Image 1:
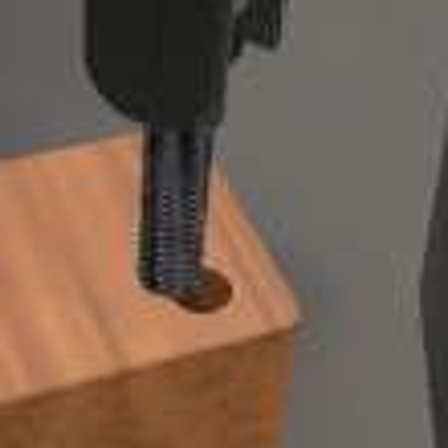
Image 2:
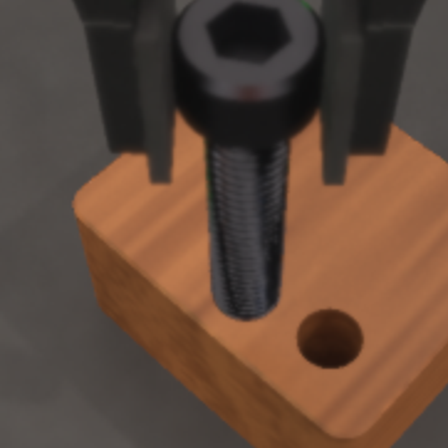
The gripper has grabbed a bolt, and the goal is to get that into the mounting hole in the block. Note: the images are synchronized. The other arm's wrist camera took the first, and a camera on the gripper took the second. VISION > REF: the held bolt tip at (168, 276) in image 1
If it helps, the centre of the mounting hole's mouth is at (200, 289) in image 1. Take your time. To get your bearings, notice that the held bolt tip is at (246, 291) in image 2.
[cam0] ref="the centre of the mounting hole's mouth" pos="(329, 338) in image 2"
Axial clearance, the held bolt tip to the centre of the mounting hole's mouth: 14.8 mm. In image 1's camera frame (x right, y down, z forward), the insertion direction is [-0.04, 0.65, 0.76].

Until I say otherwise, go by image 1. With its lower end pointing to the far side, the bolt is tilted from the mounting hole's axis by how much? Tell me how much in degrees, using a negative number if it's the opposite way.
0
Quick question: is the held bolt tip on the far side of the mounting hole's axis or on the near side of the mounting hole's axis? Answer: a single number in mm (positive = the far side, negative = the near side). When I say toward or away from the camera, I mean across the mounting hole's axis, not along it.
-12
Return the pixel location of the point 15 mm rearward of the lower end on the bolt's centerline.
(173, 204)
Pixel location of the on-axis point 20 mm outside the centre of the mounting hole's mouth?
(209, 200)
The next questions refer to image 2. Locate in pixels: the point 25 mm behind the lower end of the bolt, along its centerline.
(247, 194)
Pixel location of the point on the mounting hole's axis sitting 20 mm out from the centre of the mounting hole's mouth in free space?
(340, 275)
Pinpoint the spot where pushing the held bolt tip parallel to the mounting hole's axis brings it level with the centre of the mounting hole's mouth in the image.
(245, 337)
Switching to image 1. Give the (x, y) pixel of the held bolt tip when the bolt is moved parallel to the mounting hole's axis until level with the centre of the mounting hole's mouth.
(164, 341)
